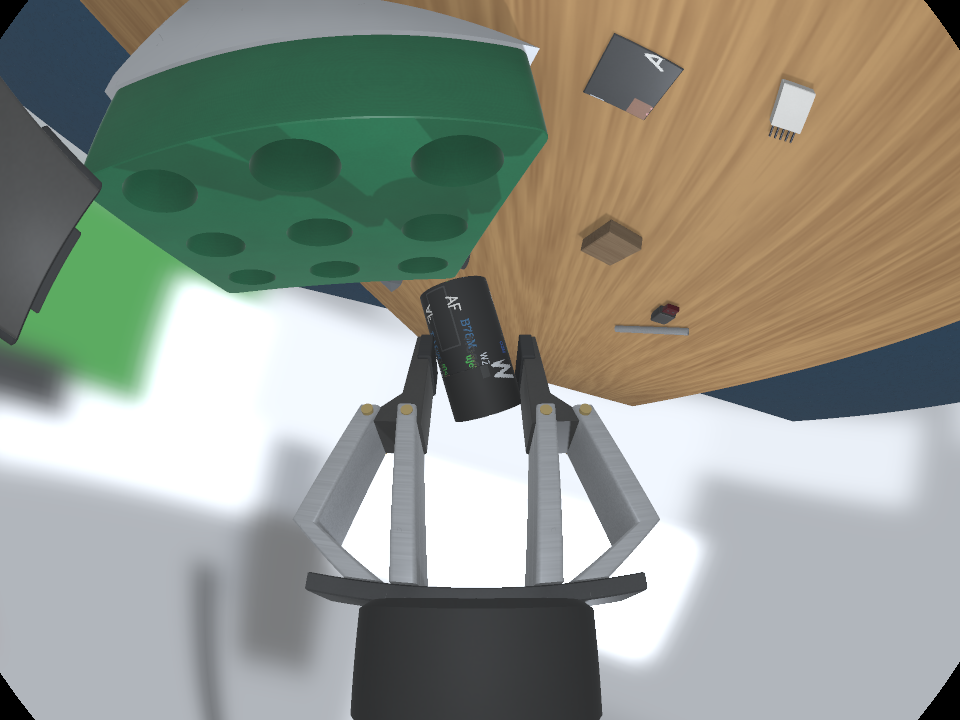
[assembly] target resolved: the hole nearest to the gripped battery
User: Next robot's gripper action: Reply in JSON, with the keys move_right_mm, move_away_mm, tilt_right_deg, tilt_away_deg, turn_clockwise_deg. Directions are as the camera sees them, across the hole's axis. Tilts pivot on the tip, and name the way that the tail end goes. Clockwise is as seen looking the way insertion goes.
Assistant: {"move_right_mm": -6.9, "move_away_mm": 0.4, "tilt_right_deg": -11, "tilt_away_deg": 0, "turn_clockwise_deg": 0}
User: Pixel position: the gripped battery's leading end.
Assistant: [452, 288]
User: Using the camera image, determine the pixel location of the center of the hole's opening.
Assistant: [434, 228]
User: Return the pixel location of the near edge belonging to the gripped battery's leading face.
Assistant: [452, 278]
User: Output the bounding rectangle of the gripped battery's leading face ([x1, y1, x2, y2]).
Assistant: [419, 275, 485, 300]
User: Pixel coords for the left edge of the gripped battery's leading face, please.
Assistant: [419, 297]
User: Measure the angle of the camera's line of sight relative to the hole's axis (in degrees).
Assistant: 65.4
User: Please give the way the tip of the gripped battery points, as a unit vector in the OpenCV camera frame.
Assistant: [-0.28, -0.96, 0.05]
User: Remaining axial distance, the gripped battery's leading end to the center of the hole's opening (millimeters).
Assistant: 32.3 mm
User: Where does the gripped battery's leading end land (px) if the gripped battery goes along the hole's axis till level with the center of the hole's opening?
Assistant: [448, 227]
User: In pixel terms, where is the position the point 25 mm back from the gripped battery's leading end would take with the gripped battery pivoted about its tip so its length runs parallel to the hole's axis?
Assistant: [457, 340]
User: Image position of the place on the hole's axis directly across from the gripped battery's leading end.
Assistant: [438, 289]
